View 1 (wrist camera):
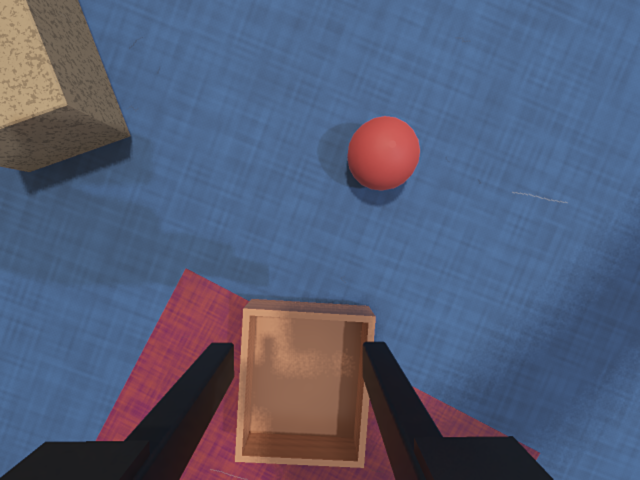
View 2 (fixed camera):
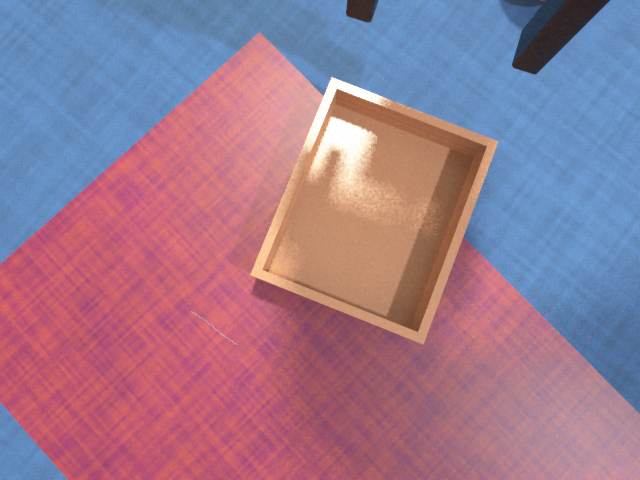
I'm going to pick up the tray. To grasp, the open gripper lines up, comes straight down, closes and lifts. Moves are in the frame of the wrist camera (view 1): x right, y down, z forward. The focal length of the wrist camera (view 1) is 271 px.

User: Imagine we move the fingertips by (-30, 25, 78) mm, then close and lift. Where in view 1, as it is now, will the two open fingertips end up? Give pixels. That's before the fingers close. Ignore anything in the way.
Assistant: (226, 345) and (297, 344)

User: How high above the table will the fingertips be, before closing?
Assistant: 7 mm

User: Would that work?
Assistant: Yes
